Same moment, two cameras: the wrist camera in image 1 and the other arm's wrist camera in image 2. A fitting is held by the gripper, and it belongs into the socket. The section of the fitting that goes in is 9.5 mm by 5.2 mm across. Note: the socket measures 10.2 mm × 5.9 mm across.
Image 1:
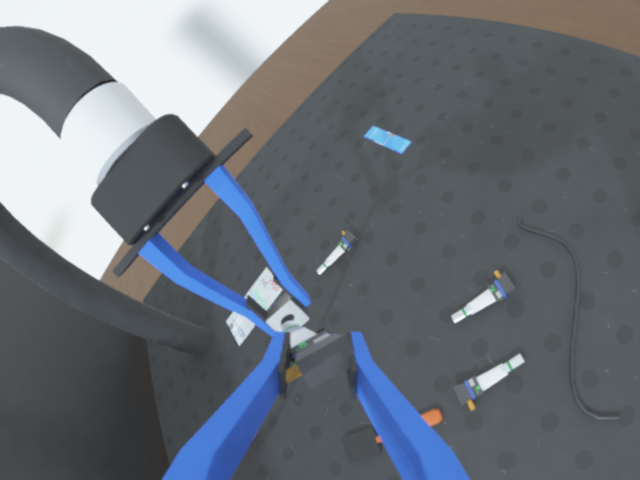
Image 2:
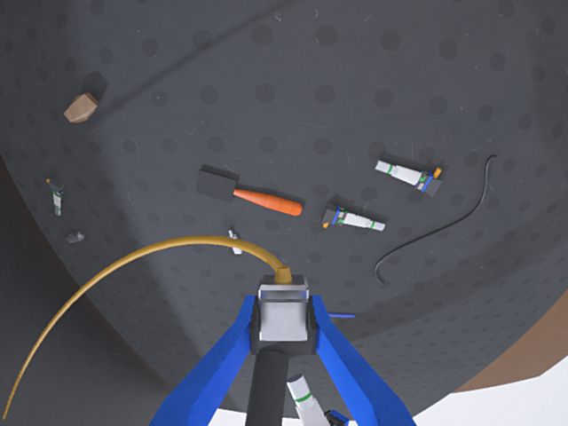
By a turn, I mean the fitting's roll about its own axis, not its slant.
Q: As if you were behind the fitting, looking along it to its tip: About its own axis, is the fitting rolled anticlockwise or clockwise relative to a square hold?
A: anticlockwise

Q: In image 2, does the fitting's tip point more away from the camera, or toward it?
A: toward

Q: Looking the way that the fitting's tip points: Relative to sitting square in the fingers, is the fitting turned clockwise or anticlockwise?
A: anticlockwise

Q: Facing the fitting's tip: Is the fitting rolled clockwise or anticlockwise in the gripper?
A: clockwise

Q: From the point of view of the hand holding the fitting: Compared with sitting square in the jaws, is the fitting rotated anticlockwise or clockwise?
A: anticlockwise

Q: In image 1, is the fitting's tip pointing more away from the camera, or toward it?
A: away
